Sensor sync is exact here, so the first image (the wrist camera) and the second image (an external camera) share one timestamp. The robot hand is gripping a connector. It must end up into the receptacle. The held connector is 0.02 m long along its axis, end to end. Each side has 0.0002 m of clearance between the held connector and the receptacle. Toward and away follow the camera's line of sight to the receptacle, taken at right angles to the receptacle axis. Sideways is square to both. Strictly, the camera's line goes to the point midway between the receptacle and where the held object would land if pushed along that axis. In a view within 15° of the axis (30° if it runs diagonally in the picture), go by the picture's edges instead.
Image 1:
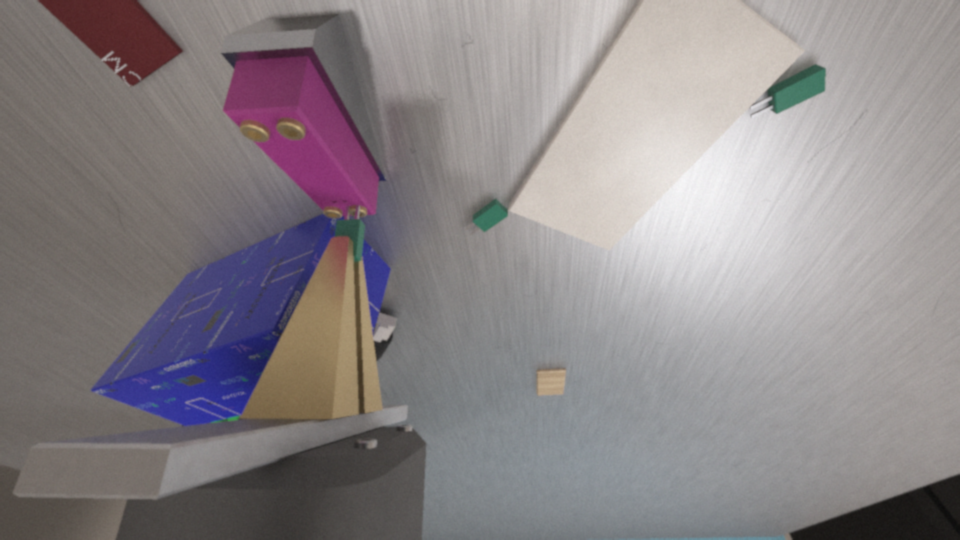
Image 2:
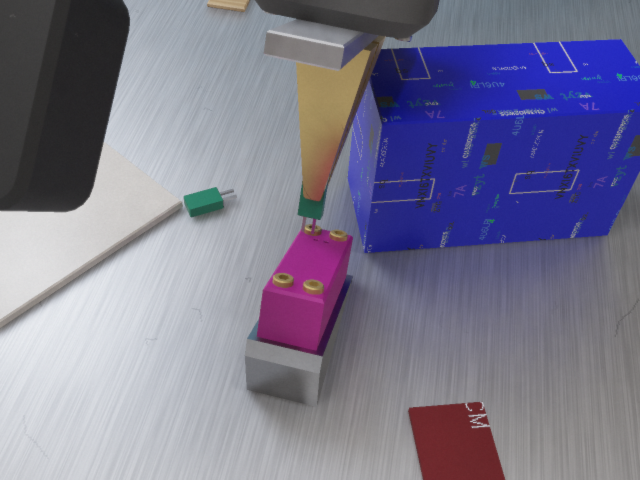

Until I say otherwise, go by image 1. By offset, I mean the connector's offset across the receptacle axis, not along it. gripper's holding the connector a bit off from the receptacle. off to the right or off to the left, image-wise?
to the right
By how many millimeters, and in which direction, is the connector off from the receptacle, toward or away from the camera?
2.2 mm toward the camera
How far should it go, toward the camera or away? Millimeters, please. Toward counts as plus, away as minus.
-2.2 mm
